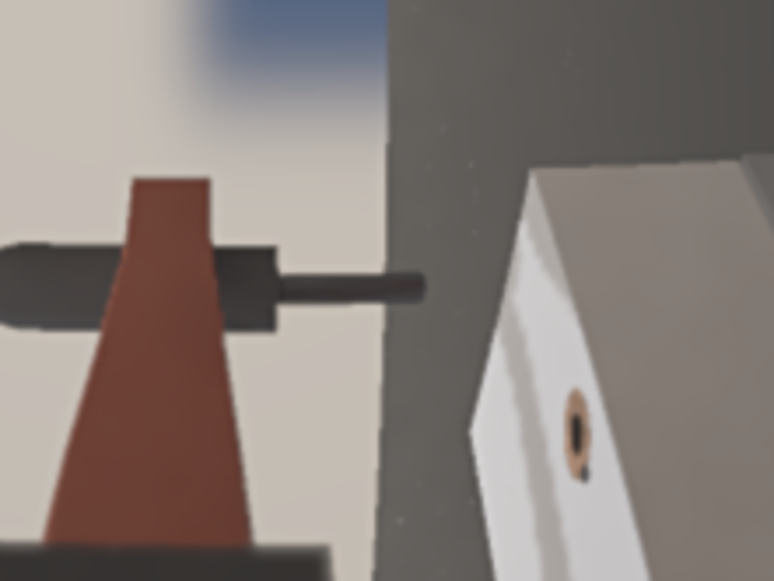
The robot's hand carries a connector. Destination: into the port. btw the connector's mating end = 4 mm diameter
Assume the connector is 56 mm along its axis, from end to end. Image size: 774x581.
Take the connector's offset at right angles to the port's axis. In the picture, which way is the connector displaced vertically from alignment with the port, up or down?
Up
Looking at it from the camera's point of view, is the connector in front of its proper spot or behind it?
behind
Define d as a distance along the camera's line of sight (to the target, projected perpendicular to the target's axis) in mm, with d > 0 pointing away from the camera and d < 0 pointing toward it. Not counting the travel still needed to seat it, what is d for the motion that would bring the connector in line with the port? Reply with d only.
-24.8
